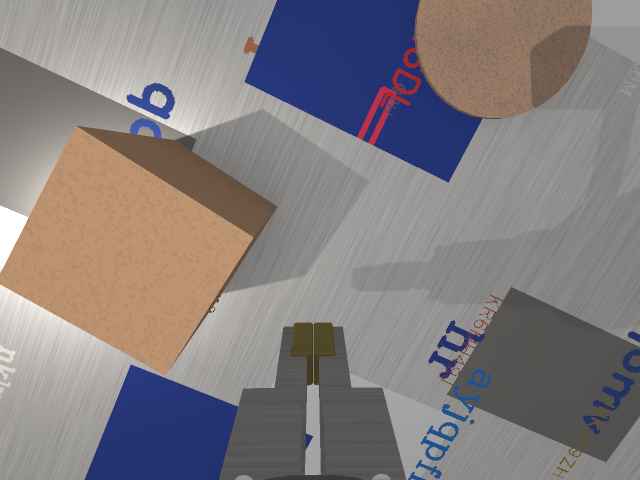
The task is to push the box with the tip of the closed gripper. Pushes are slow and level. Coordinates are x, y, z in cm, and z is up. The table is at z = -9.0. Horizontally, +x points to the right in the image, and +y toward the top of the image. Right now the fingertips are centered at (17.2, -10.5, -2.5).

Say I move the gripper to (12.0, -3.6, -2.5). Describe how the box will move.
It slides, and turns counterclockwise by about 40° (seen from above).

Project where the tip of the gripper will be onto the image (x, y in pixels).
(197, 196)

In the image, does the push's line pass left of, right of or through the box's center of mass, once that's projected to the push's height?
Right of it
